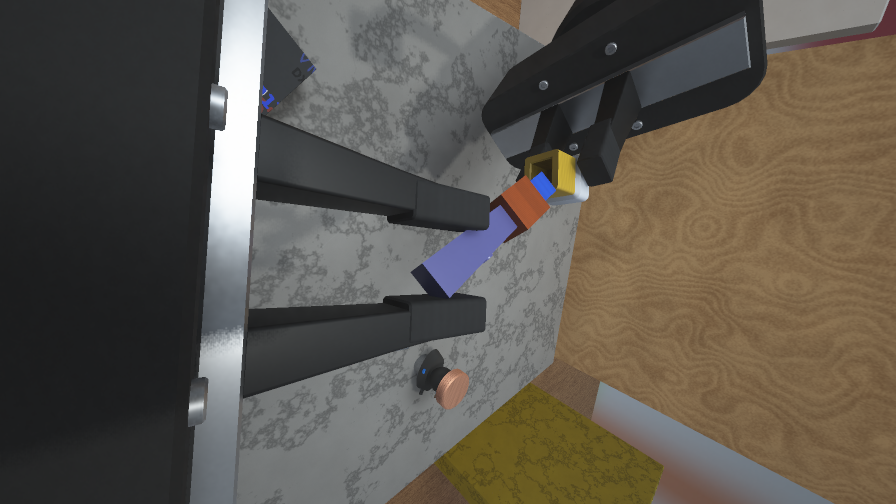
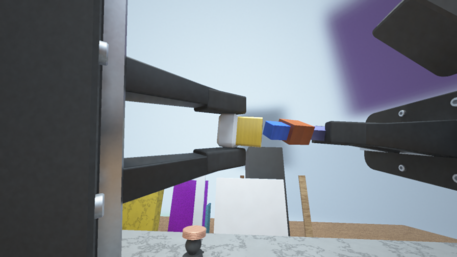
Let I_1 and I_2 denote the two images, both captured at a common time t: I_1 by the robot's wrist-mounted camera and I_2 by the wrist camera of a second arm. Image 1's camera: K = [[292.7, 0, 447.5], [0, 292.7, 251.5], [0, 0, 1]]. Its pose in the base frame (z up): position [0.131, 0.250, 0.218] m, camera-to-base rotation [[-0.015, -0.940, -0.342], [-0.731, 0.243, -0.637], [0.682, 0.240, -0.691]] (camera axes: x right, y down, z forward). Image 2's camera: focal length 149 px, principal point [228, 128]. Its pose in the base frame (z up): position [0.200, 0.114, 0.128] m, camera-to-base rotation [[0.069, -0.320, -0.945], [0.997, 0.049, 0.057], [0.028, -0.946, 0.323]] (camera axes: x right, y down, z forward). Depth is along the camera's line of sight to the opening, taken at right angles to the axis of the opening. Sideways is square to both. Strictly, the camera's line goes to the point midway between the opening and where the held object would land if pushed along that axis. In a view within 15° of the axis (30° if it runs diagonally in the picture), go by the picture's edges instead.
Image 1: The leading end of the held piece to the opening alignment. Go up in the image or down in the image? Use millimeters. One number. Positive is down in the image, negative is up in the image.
-5
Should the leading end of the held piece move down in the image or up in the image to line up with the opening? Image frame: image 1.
Up
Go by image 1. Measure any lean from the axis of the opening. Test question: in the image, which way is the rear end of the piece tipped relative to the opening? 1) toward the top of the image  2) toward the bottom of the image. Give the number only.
2
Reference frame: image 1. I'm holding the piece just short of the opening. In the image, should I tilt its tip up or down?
Down
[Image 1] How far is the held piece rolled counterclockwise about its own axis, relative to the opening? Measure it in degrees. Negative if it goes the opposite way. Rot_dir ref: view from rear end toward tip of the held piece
+22
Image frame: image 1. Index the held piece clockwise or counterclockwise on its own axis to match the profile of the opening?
Clockwise
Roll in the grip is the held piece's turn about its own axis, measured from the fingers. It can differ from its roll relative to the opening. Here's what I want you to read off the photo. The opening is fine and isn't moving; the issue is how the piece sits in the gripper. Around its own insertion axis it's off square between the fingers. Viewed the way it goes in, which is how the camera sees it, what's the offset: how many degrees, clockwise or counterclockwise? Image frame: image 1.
23 degrees counterclockwise
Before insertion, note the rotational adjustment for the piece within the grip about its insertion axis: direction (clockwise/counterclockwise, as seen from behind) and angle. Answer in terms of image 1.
Clockwise, 23°
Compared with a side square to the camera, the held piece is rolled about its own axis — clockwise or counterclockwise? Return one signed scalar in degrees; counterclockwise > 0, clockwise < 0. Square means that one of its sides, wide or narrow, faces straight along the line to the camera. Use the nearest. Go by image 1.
-5
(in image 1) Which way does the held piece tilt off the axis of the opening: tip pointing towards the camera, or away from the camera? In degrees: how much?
20° away
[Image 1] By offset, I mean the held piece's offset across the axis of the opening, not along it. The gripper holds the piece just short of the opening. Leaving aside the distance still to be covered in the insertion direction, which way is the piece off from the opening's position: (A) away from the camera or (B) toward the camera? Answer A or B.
B
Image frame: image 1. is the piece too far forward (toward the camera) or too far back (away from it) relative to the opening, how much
too far forward, 5 mm
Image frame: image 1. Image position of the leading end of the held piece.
[540, 186]
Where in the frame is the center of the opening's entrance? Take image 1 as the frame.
[540, 172]
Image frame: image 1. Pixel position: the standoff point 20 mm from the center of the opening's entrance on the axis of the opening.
[509, 160]
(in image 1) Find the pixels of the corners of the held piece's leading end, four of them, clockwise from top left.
[526, 183], [542, 171], [555, 189], [539, 200]
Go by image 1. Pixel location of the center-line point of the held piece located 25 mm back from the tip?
[508, 215]
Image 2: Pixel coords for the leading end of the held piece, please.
[267, 129]
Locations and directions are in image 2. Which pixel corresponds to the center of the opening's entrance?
[261, 133]
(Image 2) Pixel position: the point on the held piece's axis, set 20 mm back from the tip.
[293, 131]
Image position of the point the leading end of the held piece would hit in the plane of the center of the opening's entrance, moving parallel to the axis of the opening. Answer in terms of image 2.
[262, 129]
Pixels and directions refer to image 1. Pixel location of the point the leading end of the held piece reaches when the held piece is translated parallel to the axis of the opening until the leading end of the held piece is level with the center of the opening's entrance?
[545, 188]
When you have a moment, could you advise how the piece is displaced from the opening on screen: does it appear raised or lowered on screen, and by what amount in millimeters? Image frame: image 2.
Raised, 2 mm
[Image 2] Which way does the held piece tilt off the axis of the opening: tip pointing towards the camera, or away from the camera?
Towards
